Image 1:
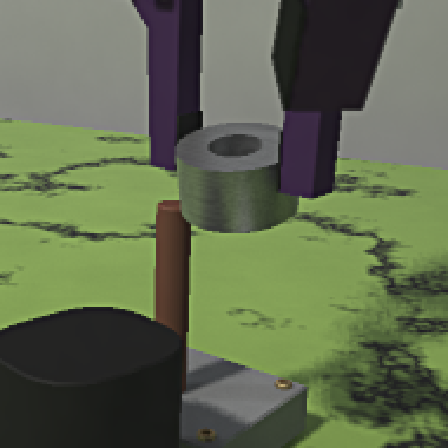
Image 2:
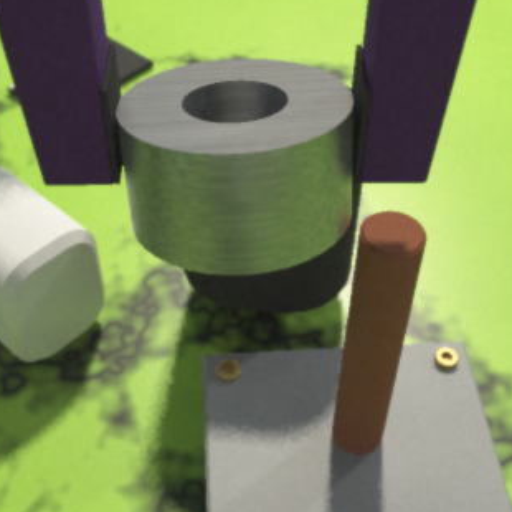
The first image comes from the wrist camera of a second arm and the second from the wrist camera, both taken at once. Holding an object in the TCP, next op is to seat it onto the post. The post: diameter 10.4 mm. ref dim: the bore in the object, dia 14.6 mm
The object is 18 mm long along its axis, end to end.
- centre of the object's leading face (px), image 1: (239, 205)
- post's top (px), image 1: (174, 203)
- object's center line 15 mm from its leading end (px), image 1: (236, 155)
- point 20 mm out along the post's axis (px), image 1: (176, 136)
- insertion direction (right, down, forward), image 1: [-0.02, 0.97, 0.23]
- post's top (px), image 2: (393, 231)
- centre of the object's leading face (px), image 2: (242, 213)
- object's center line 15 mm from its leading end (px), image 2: (236, 121)
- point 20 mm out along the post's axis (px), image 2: (412, 128)
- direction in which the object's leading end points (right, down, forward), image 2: [0.03, 0.84, 0.54]
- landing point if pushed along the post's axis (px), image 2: (242, 232)
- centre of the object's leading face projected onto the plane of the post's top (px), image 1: (238, 219)
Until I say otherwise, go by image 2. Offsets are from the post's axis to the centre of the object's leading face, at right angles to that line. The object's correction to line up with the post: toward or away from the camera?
Away
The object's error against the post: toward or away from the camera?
Toward
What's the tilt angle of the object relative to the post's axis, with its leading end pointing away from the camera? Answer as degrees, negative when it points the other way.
-13
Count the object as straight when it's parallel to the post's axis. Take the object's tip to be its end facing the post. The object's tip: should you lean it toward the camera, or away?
away
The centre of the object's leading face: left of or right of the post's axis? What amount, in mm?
left, 23 mm
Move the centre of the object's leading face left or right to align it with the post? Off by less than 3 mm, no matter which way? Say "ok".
right
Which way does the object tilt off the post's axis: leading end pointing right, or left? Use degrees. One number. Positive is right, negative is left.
4
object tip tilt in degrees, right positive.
4
